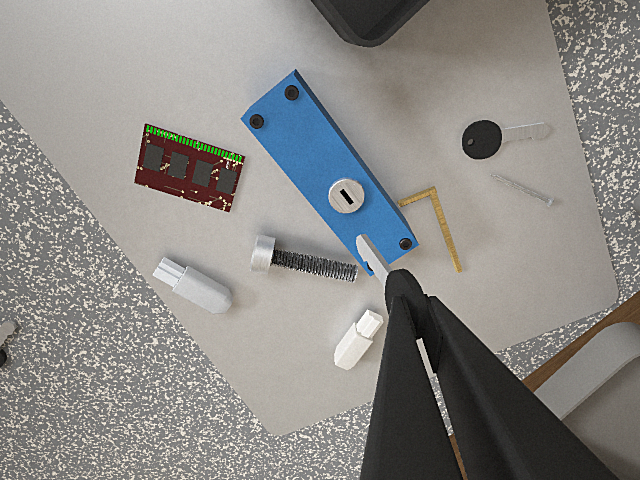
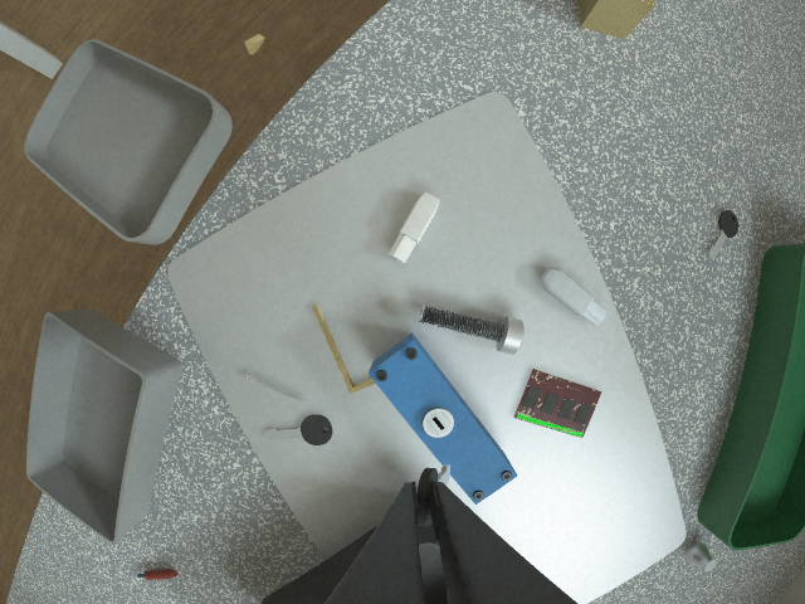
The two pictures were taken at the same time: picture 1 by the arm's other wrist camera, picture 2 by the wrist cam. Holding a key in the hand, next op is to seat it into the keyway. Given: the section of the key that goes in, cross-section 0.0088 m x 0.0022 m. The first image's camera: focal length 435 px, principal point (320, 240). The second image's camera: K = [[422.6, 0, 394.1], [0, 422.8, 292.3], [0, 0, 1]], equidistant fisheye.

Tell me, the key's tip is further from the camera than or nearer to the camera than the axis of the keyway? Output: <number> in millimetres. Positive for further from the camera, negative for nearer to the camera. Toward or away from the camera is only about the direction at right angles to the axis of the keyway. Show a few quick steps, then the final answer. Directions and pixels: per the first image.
The first image: tip at (358, 239), keyway at (346, 196)
The second image: tip at (447, 470), keyway at (438, 423)
Let g be the gap along the axis, d the offset away from the first image's camera, and s the offset to the right in the first image
s ≈ 0.9 mm
In the first image it looks 16.8 mm out along the axis: 0.35 g + 0.94 d - 0.01 s = 16.8
In the second image it looks 22.0 mm out along the axis: 0.33 g - 0.94 d = 22.0
Solving: g = 57.1 mm, d = -3.4 mm
=> -3.4

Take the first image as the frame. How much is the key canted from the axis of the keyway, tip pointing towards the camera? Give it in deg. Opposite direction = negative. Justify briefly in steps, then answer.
Tip at (358, 239)
30 mm back along its center line: (394, 289)
If it were straight, that would be at (368, 280)
The difference has a component of 17.6 px further from the camera
At about 2.64 px/mm, that's 17.6 / 2.64 = 6.7 mm
Its tail end leans asin(6.7 / 30) = 13° that way, so its tip points nearer to the camera
=> 13

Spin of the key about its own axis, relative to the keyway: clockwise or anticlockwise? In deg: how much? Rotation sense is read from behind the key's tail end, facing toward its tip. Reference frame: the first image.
clockwise, 37°

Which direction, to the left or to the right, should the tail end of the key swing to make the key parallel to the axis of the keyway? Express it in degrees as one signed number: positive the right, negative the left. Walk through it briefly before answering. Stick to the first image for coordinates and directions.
Tip at (358, 239)
30 mm back along its center line: (394, 289)
If it were straight, that would be at (368, 280)
The difference has a component of 23.0 px to the right
At about 3.13 px/mm, that's 23.0 / 3.13 = 7.3 mm
Its tail end leans asin(7.3 / 30) = 14° that way, so its tip points to the left
=> -14
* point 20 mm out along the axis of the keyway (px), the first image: (350, 211)
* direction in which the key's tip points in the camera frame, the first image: [-0.31, -0.54, 0.78]
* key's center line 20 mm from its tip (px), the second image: (438, 483)
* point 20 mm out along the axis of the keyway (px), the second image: (441, 435)
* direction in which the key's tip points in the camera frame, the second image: [0.31, 0.14, 0.94]
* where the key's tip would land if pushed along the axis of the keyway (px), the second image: (438, 428)
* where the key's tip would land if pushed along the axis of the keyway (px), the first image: (347, 190)
